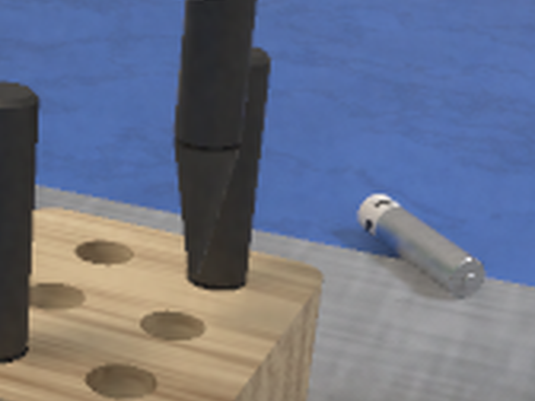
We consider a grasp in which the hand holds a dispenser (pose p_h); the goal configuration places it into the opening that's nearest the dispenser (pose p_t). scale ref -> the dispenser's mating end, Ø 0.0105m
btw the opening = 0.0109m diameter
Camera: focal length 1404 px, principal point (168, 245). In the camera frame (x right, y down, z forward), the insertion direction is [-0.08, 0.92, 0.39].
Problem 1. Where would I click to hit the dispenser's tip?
(194, 271)
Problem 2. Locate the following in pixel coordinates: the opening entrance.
(172, 325)
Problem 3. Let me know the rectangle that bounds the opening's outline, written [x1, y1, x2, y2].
[139, 311, 206, 340]
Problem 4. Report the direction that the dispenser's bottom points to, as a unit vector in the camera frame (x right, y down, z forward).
[-0.08, 0.91, 0.40]
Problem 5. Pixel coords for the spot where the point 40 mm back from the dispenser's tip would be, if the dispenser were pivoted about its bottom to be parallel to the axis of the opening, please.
(217, 29)
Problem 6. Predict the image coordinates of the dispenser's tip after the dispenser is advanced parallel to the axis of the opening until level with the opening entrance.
(189, 321)
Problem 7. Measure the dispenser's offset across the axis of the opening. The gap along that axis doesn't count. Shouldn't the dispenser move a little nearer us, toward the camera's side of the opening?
Yes
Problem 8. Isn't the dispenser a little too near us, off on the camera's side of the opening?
No
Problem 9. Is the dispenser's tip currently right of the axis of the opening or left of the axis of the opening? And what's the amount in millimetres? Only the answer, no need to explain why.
right, 2.6 mm
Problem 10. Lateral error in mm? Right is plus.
2.6 mm
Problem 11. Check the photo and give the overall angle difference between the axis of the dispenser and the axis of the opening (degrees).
0.7 deg
